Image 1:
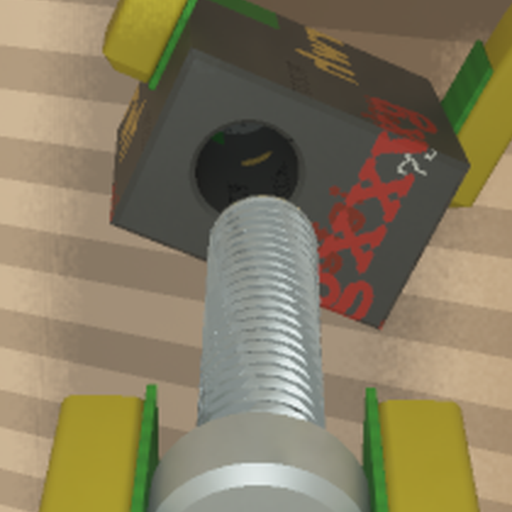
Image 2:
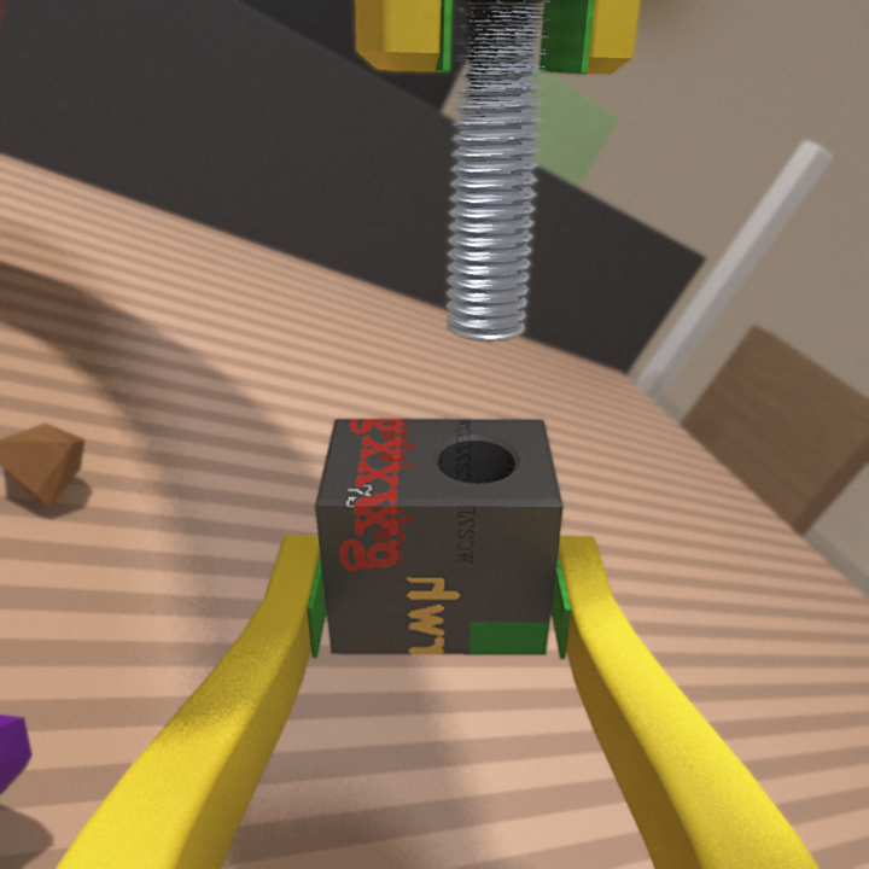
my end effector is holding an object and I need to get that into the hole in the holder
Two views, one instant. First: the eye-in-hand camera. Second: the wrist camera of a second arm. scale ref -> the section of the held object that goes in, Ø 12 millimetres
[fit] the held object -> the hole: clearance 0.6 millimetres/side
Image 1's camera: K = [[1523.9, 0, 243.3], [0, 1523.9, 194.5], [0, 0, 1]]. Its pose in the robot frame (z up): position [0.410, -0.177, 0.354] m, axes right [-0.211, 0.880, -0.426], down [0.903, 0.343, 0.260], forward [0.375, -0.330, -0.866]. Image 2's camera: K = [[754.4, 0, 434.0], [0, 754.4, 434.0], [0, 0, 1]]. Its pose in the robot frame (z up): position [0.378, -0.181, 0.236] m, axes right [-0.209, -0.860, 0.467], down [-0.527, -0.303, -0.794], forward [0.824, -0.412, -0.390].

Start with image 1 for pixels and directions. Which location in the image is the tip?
(263, 240)
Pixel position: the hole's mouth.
(247, 174)
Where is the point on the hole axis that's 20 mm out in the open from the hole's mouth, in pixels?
(256, 241)
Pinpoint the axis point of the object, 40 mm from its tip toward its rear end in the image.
(260, 465)
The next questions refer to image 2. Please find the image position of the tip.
(485, 329)
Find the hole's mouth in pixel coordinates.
(476, 457)
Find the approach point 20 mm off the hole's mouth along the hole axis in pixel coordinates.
(480, 351)
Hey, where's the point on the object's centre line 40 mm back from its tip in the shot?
(502, 23)
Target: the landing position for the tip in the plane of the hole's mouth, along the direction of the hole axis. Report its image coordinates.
(479, 465)
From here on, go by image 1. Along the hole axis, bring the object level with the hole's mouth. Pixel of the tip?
(251, 157)
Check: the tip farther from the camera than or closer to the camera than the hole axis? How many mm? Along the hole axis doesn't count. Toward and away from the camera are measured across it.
Closer, 2.2 mm
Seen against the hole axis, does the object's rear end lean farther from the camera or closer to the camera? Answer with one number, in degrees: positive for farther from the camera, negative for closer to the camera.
4.1
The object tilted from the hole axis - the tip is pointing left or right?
Right
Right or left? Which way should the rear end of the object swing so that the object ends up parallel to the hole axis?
Right
